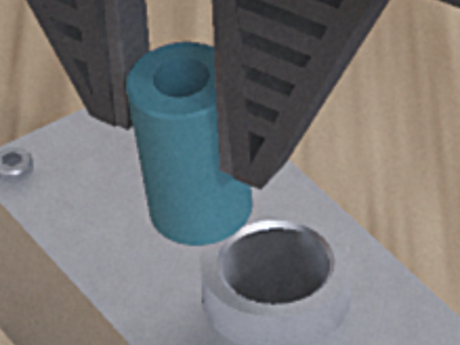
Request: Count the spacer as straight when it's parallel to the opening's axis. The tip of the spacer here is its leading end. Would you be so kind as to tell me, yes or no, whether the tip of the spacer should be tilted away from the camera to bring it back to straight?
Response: No
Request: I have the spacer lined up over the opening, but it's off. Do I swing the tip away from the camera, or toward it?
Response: Toward the camera.
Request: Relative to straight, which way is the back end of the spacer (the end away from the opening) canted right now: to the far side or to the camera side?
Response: Camera side
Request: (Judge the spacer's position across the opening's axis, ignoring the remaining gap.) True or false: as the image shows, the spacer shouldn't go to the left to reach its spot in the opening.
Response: True
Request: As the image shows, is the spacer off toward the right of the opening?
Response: No
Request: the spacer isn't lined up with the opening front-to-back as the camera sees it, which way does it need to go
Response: forward, toward the camera
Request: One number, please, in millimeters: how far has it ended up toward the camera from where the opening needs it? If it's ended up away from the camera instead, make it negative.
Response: -1 mm
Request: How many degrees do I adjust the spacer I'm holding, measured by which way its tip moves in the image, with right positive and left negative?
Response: -3°
